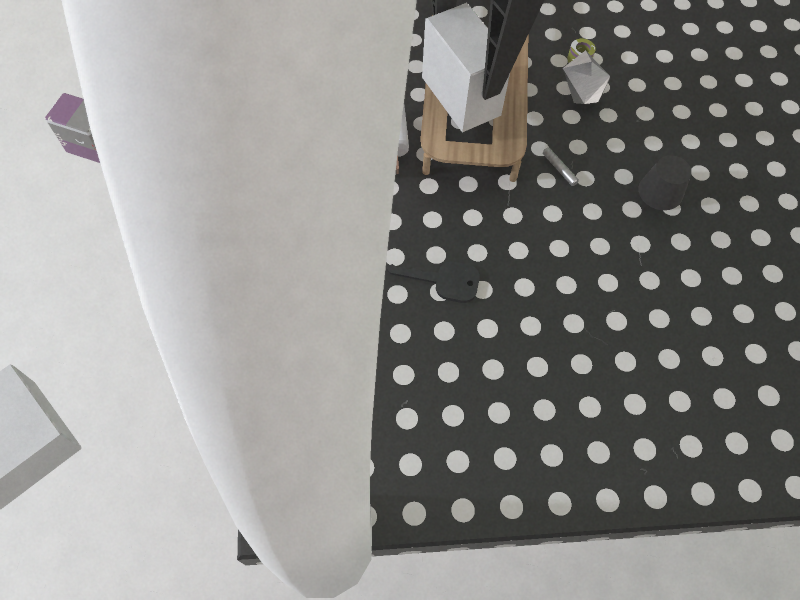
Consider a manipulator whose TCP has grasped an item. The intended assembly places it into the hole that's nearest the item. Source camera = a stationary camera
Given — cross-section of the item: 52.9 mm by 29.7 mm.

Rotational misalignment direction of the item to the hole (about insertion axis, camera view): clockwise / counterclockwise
counterclockwise

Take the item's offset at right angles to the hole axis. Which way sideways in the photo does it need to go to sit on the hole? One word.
right

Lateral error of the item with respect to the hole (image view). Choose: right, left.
Left
